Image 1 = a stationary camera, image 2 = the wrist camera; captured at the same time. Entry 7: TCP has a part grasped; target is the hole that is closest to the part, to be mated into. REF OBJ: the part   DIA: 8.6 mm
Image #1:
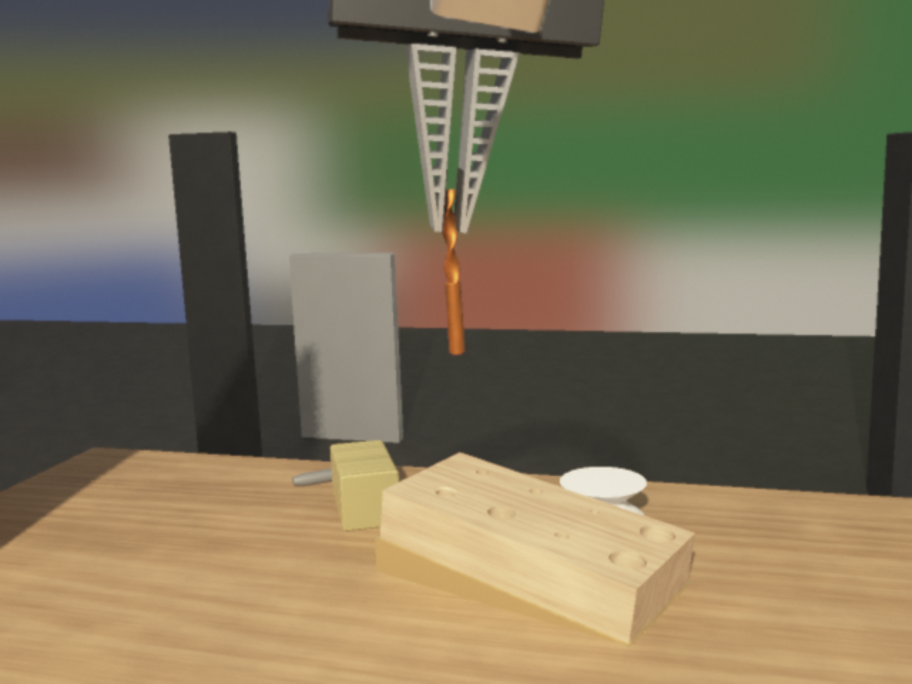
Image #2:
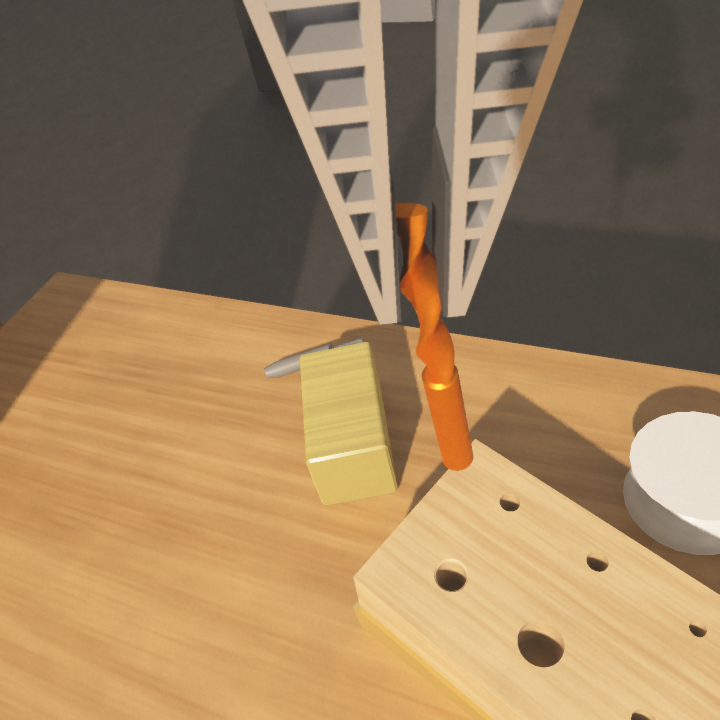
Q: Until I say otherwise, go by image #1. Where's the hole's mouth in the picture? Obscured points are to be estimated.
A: (446, 492)

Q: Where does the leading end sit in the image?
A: (457, 352)

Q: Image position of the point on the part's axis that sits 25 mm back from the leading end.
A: (454, 308)

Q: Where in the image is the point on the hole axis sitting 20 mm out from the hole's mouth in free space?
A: (448, 460)

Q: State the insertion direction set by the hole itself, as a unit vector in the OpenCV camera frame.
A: [-0.07, 0.96, 0.27]

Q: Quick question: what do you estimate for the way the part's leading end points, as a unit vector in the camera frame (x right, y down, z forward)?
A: [0.06, 0.95, 0.30]

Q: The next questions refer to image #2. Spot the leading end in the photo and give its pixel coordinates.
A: (458, 458)

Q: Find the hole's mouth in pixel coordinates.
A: (451, 575)

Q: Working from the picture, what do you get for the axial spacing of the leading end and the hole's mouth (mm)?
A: 84.4

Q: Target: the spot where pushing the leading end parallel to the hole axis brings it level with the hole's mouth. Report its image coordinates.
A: (451, 577)

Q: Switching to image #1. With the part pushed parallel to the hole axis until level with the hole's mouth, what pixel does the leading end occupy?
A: (446, 492)

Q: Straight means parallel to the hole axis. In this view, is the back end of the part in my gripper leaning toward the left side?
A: Yes

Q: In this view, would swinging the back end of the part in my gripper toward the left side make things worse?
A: Yes

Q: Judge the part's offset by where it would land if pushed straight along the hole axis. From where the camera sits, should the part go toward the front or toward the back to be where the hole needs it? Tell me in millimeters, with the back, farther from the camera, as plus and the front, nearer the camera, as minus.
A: +0.8 mm

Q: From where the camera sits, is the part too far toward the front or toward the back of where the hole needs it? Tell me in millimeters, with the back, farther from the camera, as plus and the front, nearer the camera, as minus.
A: -0.8 mm

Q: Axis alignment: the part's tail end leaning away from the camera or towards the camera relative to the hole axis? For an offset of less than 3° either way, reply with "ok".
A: ok

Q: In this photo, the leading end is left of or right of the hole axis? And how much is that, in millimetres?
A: 0.2 mm right

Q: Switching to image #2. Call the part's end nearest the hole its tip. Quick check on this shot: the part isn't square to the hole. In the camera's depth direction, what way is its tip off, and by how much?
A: Away from the camera, 2°

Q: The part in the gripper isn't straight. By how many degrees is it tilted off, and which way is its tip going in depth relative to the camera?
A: 2°, tip away from the camera
